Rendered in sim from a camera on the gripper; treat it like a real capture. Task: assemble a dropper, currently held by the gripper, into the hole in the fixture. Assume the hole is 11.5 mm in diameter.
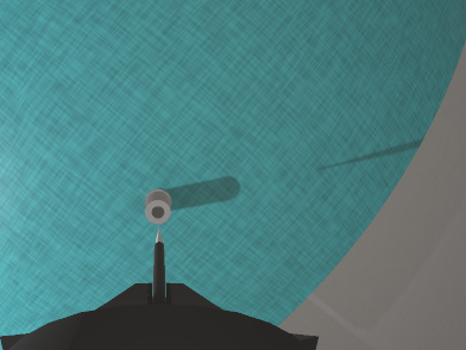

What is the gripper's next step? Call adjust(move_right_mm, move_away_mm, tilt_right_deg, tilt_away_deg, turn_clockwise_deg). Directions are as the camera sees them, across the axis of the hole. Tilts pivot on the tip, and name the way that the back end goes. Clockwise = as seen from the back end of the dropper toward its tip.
adjust(-1.1, -0.5, 0, 0, 0)
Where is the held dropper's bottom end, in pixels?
(159, 228)
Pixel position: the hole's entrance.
(158, 212)
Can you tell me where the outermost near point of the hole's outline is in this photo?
(158, 206)
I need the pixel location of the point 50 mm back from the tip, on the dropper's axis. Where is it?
(159, 257)
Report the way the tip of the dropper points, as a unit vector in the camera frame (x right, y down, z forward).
[0.00, -0.14, 0.99]
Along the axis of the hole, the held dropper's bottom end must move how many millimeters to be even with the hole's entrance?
Can't tell exactly at this size: probably 34 to 61 mm. A closer look would settle it.
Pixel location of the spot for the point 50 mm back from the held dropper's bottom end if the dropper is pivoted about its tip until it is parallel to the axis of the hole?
(159, 257)
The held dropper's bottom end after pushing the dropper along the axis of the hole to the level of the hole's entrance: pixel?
(159, 212)
